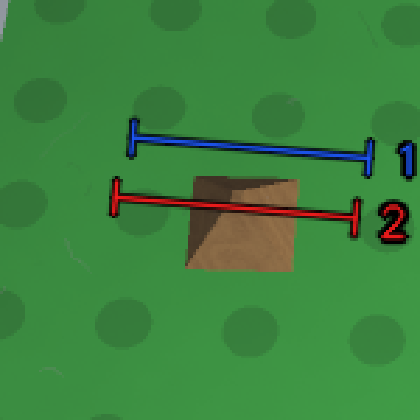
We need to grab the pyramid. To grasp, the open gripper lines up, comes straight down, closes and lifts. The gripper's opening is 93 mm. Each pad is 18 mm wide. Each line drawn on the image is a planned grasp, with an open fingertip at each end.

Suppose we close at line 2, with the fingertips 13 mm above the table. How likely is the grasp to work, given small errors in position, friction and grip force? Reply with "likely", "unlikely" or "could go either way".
unlikely
